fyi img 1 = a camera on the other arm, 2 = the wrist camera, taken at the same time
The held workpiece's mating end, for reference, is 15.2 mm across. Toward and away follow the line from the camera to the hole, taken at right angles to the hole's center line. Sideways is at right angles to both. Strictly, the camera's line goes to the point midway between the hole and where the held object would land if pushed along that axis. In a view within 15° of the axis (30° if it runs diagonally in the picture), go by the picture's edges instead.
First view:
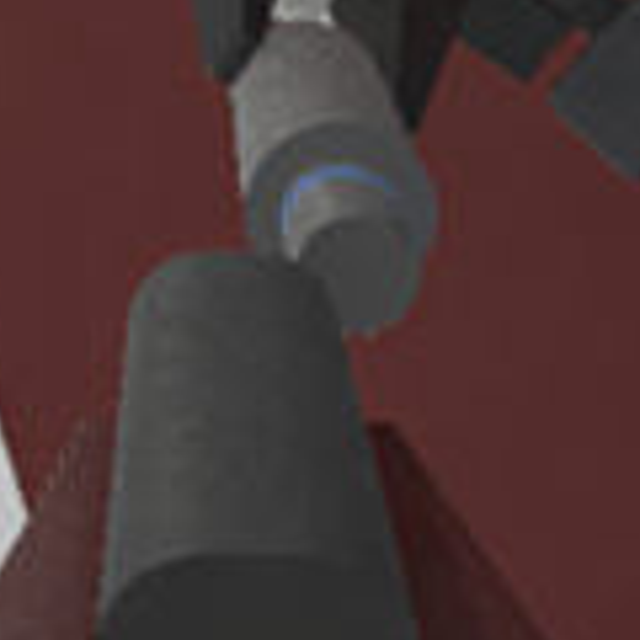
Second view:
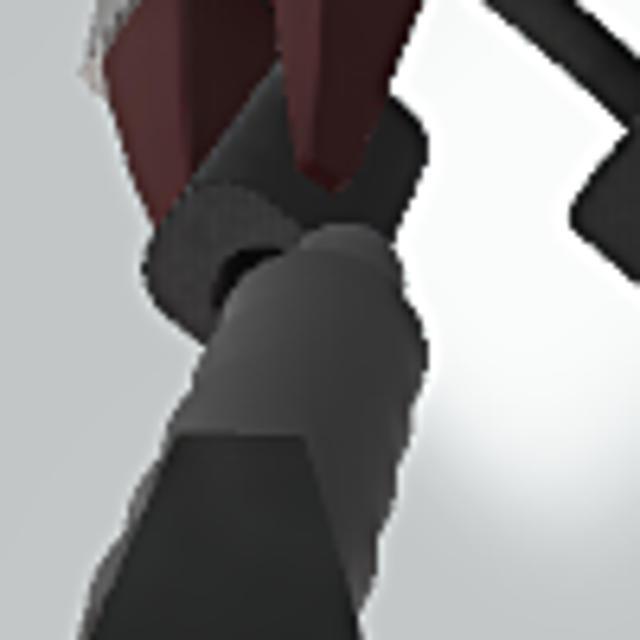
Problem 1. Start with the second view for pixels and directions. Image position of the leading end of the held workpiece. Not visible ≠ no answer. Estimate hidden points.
[348, 278]

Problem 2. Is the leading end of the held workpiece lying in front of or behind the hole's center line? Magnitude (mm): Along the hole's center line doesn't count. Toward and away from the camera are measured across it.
In front, 13 mm

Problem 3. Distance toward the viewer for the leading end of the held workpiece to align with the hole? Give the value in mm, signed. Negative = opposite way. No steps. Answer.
-13

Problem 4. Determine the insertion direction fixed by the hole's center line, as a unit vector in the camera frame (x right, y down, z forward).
[0.16, -0.56, 0.82]

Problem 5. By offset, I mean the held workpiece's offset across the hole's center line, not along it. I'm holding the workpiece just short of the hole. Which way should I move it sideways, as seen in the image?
Left.

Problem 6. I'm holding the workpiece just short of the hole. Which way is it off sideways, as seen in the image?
Right.

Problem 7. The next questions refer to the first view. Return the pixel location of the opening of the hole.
[234, 354]

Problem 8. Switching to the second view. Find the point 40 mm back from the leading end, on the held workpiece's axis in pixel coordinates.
[296, 423]

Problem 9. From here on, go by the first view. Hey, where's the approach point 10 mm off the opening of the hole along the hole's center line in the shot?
[231, 321]

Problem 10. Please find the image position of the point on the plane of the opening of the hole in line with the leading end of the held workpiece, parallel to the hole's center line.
[367, 309]

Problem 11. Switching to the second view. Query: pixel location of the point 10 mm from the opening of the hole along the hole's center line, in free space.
[251, 330]

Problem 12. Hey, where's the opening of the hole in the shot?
[267, 300]

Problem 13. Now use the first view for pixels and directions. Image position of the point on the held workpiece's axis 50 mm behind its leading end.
[322, 149]

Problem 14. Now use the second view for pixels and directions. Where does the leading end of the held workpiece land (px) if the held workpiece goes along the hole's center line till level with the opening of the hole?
[363, 246]

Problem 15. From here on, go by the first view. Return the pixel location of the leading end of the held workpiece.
[356, 274]

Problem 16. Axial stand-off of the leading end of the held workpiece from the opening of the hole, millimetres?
11 mm

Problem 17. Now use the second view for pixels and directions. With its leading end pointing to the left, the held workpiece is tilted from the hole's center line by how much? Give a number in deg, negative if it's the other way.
2

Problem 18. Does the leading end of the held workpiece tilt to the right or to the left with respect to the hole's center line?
Left
